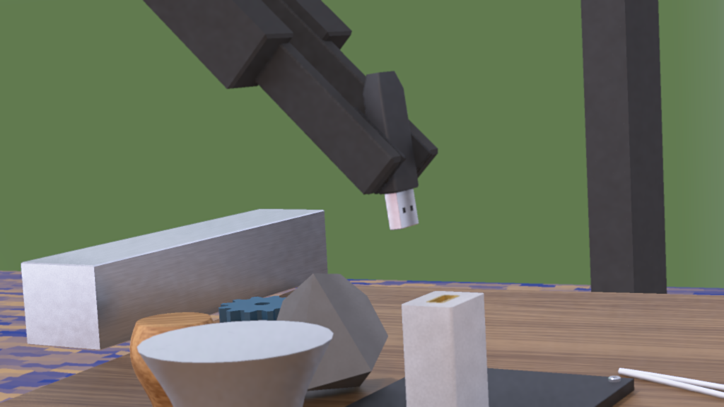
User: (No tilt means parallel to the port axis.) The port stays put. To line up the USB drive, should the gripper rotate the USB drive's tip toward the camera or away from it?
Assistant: Rotate the tip 3° away from the camera.
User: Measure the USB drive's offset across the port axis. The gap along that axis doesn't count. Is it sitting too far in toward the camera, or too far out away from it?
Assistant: Too far in toward the camera
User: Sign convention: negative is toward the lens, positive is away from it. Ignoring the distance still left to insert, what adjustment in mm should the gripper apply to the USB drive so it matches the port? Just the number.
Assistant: 6.2
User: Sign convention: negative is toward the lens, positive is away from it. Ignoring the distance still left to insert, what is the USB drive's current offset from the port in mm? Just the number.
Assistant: -6.2
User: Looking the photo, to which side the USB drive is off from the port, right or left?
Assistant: Left
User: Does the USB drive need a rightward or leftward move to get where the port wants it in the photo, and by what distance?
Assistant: Rightward, 11.6 mm
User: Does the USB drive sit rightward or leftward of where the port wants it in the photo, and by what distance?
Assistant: Leftward, 11.6 mm
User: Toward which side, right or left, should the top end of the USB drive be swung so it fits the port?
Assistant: right
